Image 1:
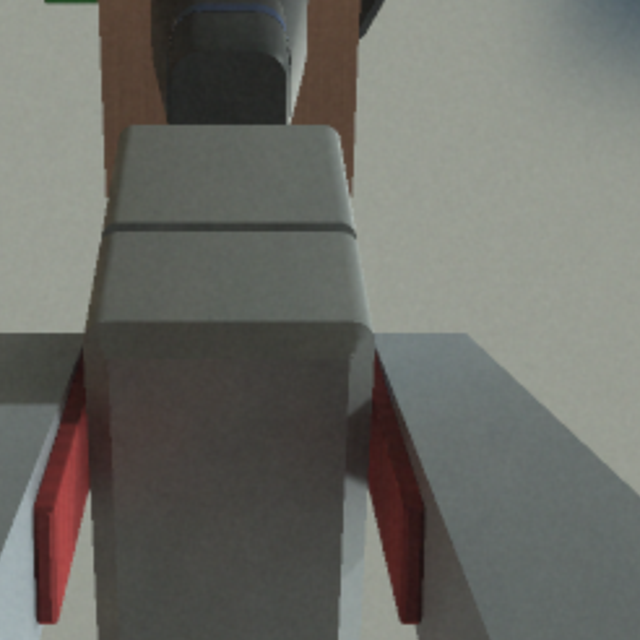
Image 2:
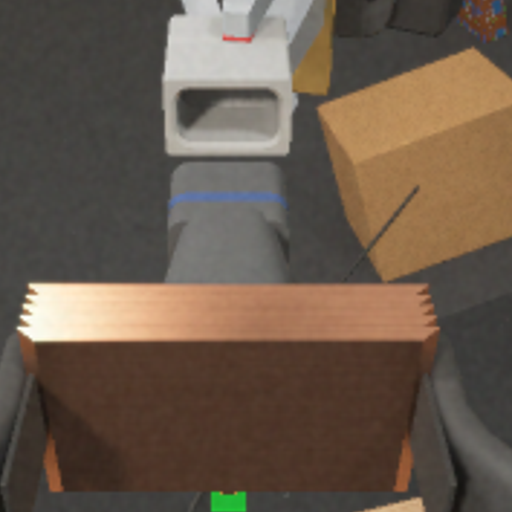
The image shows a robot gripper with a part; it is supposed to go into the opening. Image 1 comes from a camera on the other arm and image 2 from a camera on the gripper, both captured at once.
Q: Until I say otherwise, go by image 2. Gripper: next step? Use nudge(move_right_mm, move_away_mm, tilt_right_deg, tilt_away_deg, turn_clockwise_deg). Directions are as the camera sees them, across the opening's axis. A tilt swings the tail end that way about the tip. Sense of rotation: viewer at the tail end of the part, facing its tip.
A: nudge(-0.1, 0.0, 0, 0, 0)

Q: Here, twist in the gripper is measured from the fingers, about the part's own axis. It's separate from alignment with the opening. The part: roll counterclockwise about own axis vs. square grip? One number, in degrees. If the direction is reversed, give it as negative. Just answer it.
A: 0.0
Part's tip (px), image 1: x=228, y=150
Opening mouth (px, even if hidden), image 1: x=228, y=279
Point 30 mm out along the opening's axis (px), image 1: x=228, y=146
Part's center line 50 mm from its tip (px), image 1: x=229, y=7
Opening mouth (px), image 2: x=227, y=118
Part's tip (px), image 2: x=228, y=188
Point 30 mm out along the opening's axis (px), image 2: x=227, y=192
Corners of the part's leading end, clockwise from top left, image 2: x=174, y=162, x=282, y=162, x=280, y=213, x=176, y=213
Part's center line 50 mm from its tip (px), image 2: x=228, y=356
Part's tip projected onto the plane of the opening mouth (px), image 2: x=228, y=118
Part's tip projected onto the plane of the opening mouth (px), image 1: x=228, y=277

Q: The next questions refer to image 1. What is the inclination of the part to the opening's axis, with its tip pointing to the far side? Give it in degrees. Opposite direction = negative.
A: 0.0
